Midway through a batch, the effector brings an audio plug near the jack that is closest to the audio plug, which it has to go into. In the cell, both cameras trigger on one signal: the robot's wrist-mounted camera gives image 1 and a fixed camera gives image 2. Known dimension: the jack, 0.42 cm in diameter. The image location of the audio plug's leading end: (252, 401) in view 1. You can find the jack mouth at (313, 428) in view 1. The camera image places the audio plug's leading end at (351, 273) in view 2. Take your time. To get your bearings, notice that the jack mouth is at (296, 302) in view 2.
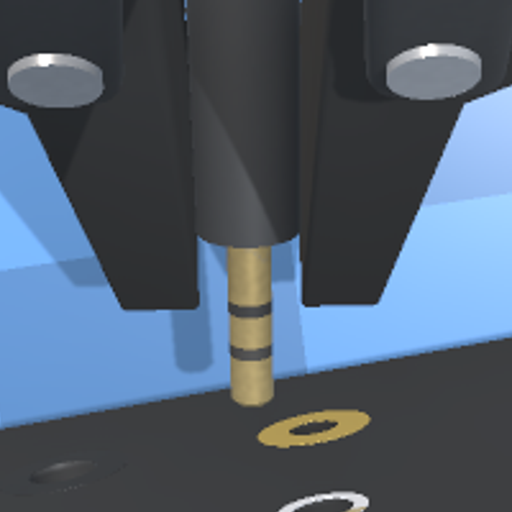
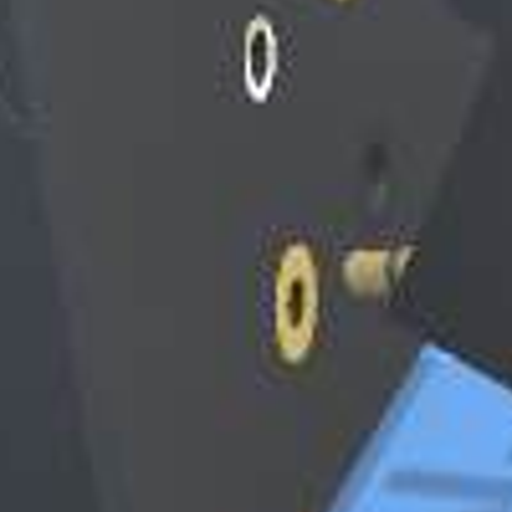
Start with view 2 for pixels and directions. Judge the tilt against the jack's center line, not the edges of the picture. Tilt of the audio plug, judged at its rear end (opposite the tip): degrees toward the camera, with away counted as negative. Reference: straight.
13°
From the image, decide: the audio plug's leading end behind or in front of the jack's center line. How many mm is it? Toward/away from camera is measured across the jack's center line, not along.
behind, 3.8 mm
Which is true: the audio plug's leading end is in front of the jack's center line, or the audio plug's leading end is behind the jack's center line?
behind
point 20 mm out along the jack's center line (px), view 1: (272, 176)
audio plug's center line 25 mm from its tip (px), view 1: (244, 77)
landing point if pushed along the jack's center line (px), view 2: (313, 271)
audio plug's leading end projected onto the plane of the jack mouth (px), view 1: (259, 438)
